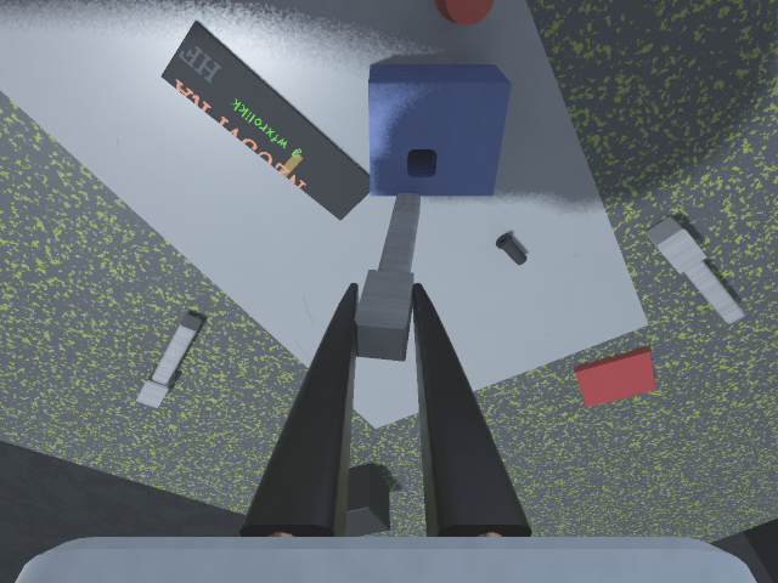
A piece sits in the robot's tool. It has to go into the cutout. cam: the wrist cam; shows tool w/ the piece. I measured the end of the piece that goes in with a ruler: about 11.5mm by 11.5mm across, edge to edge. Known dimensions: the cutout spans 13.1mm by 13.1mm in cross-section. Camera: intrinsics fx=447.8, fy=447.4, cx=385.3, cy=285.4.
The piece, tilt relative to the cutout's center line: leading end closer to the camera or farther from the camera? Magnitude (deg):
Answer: farther, 1 degree
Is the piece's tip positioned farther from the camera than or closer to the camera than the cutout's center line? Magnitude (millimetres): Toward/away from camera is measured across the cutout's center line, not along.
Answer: farther, 18.8 mm
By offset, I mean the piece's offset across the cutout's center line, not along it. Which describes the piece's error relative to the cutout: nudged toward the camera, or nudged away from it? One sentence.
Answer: It's nudged away from the camera.
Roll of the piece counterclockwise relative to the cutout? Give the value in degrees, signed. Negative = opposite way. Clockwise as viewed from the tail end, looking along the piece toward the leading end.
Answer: 0
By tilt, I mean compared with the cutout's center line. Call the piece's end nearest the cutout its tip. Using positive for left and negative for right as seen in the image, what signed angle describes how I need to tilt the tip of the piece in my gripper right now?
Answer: 8°
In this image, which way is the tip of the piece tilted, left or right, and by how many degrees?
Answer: Right, 8 degrees
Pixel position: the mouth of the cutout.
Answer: (421, 163)
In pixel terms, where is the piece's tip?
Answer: (408, 204)
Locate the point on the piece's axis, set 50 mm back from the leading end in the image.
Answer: (396, 264)
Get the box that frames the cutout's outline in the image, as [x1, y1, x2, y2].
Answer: [406, 149, 437, 177]
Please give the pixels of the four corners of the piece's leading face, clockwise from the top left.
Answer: (396, 192), (421, 193), (419, 215), (396, 214)
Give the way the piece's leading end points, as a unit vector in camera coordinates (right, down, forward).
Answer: [0.13, -0.61, 0.78]
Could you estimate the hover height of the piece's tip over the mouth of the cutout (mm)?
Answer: 0.9 mm
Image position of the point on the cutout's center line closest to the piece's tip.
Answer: (422, 164)
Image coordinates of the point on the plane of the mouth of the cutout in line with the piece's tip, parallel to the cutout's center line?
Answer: (408, 203)
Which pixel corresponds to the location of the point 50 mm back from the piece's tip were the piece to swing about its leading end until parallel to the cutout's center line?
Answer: (413, 265)
